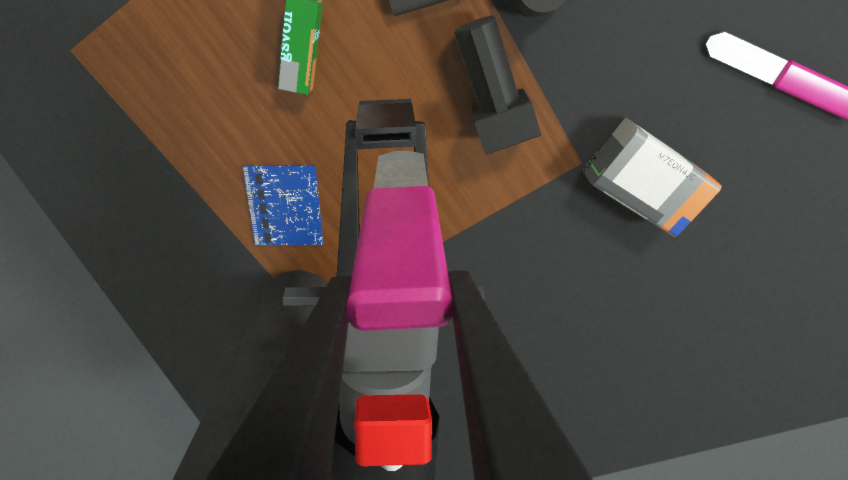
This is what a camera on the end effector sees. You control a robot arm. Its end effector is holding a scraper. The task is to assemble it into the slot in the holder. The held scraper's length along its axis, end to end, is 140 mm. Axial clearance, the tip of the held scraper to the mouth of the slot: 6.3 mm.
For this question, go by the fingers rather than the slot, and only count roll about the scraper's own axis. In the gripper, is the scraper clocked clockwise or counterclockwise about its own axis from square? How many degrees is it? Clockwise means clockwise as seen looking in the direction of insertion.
0°
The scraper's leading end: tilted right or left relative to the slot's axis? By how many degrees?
1° right
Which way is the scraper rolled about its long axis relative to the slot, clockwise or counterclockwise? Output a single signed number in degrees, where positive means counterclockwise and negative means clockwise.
0
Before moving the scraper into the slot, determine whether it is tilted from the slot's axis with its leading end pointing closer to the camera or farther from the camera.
farther
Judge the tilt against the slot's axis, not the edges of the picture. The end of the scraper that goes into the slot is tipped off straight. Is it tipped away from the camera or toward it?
away
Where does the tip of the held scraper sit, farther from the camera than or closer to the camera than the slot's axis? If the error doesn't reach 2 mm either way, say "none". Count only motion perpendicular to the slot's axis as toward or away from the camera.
farther
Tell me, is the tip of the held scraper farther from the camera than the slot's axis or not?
yes
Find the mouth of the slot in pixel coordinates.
x=386, y=137
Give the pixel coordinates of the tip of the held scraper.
x=401, y=151
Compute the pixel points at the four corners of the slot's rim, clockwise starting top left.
x=362, y=136, x=409, y=133, x=409, y=139, x=363, y=142
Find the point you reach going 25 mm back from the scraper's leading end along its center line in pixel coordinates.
x=401, y=167
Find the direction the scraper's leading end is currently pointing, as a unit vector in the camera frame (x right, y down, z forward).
[-0.03, -0.38, 0.92]
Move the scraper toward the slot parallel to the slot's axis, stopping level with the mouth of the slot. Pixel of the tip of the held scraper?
x=400, y=147
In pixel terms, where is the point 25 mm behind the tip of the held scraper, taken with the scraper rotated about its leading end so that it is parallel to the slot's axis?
x=402, y=173
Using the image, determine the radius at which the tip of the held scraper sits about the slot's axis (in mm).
8
